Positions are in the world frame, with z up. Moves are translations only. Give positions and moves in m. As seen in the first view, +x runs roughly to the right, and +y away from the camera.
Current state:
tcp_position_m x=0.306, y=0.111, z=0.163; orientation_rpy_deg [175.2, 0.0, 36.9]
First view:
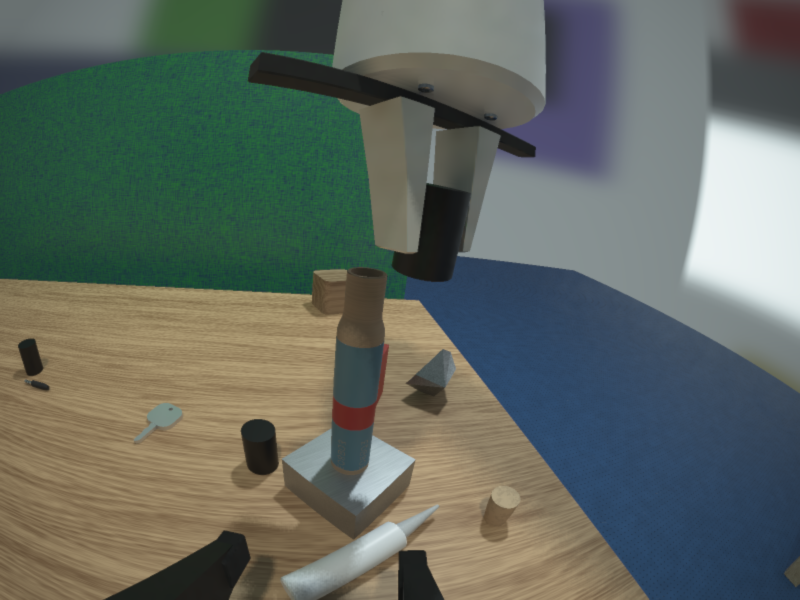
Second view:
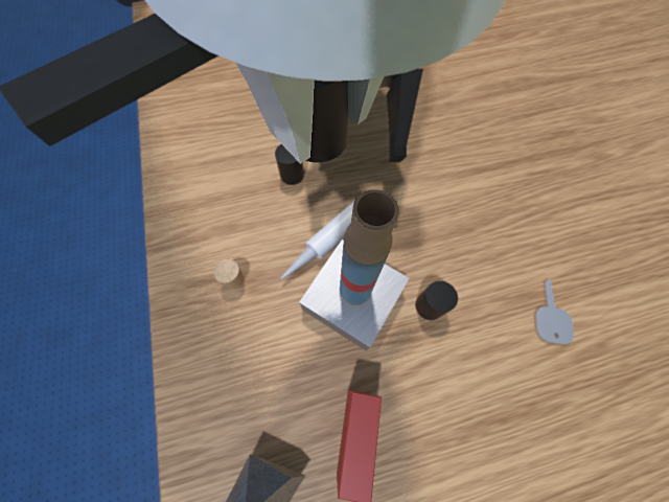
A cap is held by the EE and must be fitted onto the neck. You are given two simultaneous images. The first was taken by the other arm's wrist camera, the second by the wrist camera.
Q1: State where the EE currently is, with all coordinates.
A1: x=0.306, y=0.111, z=0.163
